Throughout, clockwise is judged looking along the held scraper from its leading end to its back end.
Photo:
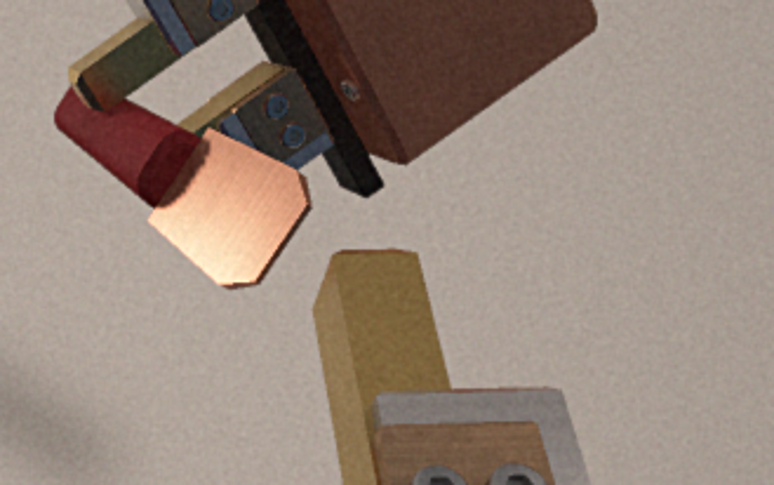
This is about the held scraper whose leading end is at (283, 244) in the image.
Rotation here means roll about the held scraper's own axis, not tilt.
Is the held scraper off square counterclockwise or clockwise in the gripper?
counterclockwise
